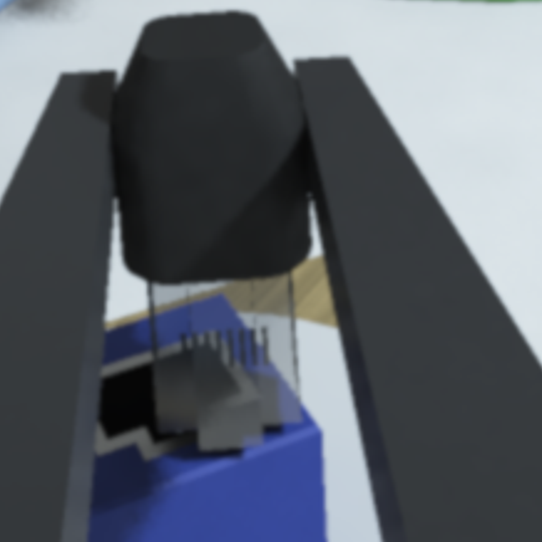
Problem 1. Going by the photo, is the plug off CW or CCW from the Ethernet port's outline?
It's off 22° CW.
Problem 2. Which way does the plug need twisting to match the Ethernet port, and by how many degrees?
Counterclockwise, 22°
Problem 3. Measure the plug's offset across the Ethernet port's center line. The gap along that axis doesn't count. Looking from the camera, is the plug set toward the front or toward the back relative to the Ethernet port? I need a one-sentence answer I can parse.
It is set toward the front.
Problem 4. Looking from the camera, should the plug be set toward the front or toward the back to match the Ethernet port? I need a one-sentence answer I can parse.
It should be set toward the back.
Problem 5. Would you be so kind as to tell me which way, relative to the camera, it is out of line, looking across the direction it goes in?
Toward the camera
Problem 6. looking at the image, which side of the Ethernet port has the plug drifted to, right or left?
right
